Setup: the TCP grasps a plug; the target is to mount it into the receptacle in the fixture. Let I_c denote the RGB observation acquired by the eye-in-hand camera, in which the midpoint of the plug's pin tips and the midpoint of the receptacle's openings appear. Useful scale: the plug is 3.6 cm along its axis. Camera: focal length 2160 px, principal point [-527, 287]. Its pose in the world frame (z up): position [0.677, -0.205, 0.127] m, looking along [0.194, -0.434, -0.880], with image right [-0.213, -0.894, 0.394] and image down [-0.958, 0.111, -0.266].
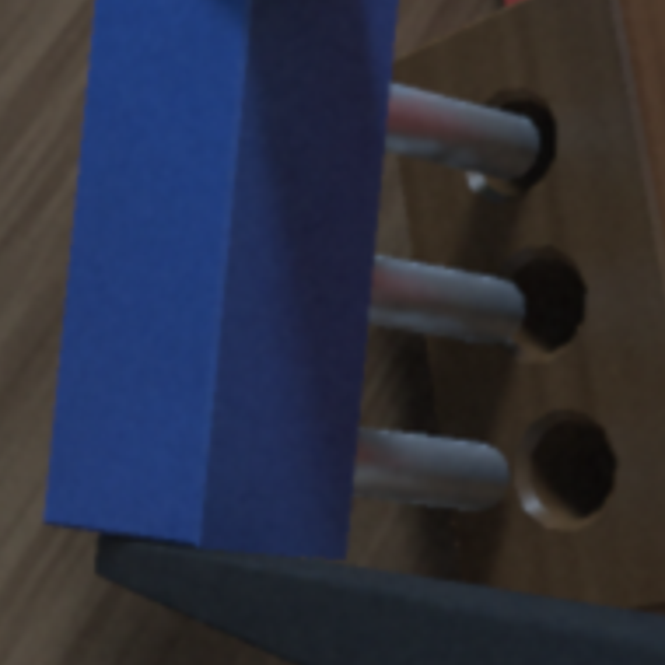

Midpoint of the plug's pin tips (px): [494, 311]
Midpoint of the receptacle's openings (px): [536, 304]
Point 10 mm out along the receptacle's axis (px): [431, 292]
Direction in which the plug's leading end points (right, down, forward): [0.86, 0.12, 0.50]

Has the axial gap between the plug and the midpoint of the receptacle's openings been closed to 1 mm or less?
Yes
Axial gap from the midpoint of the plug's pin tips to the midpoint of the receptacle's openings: 0.9 mm
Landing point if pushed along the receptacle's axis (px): [503, 312]

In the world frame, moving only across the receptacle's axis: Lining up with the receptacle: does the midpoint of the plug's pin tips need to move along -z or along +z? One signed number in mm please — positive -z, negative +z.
-2.8

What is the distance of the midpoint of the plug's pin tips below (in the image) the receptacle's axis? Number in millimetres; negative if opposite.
0.9

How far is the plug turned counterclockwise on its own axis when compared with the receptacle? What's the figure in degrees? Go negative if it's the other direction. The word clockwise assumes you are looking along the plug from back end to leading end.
-16

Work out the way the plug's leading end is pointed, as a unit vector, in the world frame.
[-0.20, -0.97, -0.14]

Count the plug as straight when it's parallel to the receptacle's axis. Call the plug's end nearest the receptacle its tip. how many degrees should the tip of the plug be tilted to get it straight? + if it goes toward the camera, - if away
+7°

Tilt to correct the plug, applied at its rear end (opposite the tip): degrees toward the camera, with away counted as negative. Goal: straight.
-7°

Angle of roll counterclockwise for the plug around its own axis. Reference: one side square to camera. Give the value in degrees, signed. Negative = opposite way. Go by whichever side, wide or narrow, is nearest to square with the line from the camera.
8

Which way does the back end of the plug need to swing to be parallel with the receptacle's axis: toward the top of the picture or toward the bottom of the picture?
Down

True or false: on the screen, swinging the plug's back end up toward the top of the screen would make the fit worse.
True
